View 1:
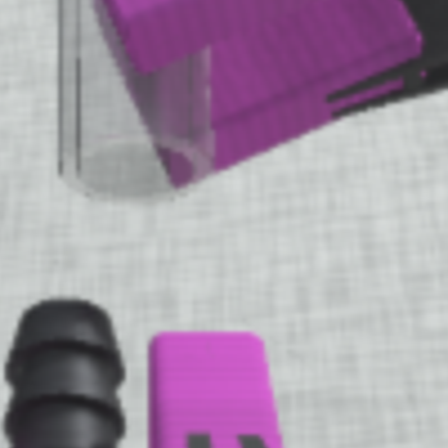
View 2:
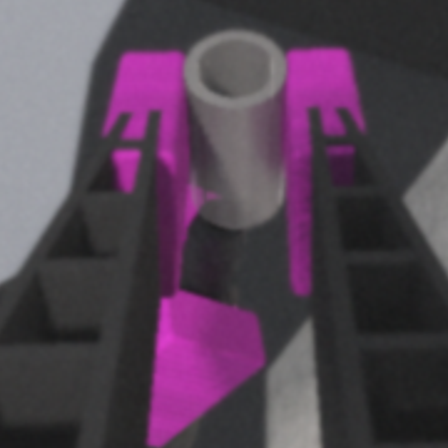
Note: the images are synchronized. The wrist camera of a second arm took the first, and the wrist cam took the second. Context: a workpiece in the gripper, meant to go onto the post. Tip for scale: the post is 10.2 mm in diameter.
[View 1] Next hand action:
Tilt the workpiece's rear end 11.8° away from the viewer, pivoting on its leading end. Move the workpiece 6.2 mm to the left and 1.4 mm away from the viewer. Then push it straight on.
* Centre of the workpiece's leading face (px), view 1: [135, 171]
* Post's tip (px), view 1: [65, 324]
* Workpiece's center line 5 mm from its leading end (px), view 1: [134, 122]
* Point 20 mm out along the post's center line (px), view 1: [67, 142]
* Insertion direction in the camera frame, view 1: [0.00, 0.71, -0.70]
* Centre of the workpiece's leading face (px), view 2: [237, 189]
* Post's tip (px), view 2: [221, 218]
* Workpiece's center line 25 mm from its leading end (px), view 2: [235, 75]
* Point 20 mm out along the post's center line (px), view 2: [245, 136]
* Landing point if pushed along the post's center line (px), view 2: [219, 252]
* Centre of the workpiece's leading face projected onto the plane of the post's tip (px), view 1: [138, 314]
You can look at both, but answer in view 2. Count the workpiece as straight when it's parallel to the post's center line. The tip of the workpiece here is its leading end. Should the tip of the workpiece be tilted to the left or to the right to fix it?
The tip should be tilted to the left.
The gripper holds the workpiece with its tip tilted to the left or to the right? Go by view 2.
The tip is tilted to the right.
